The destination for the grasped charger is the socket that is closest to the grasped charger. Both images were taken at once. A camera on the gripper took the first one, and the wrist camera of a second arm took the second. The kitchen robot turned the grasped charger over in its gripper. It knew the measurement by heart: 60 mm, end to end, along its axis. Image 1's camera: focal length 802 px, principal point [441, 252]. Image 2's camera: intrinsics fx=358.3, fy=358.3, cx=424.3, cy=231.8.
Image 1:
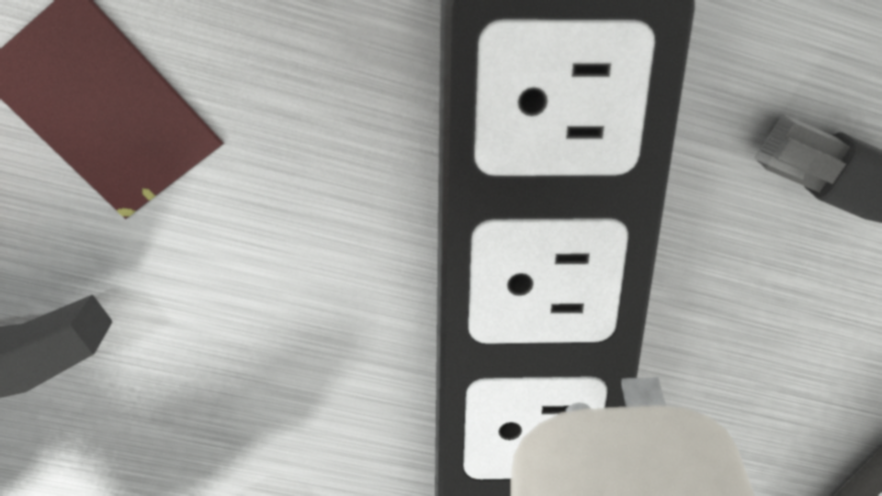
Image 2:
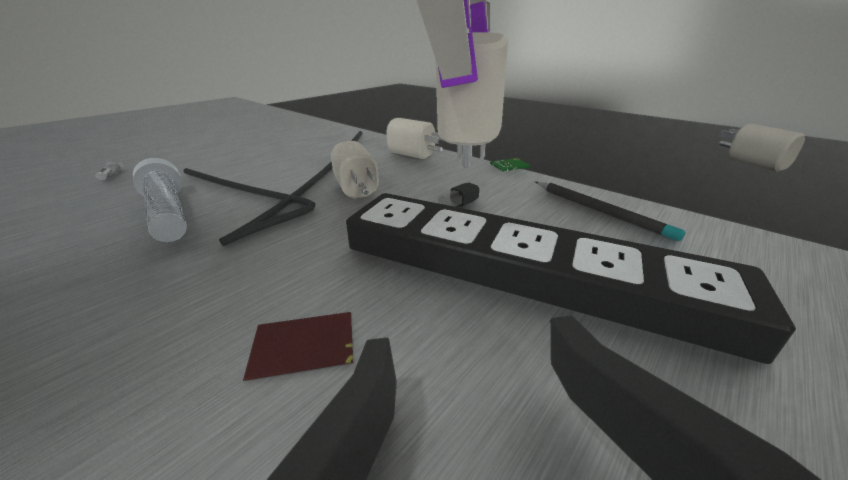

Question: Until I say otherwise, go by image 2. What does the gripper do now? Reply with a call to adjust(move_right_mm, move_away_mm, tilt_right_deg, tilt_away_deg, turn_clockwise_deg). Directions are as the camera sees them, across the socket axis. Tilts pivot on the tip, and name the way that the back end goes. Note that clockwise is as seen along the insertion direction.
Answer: adjust(-6.4, -4.4, 2, 7, 7)
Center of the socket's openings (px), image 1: [546, 284]
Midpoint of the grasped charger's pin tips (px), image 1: [611, 409]
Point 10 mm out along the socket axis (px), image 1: [554, 308]
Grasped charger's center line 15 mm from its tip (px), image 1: [621, 467]
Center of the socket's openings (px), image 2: [454, 224]
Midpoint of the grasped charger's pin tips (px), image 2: [469, 161]
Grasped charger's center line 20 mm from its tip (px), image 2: [470, 125]
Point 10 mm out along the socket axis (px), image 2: [455, 209]
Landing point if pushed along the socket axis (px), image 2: [465, 221]
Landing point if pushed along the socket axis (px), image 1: [572, 301]
